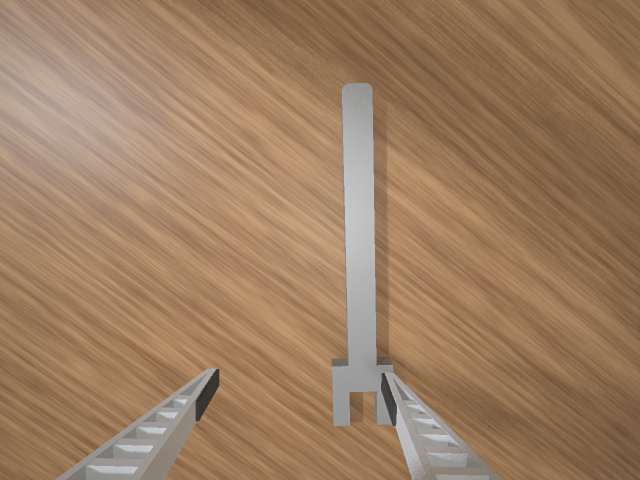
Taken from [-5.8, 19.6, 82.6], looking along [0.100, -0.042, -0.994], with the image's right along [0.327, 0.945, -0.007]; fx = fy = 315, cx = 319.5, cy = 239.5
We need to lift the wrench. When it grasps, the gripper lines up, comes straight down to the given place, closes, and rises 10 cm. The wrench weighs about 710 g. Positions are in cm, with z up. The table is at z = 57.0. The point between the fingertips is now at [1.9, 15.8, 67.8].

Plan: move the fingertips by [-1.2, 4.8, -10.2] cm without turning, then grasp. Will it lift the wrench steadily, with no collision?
Yes.

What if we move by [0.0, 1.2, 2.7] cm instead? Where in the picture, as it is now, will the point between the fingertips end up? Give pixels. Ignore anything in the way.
[322, 406]

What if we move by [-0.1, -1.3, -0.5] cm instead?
[277, 379]
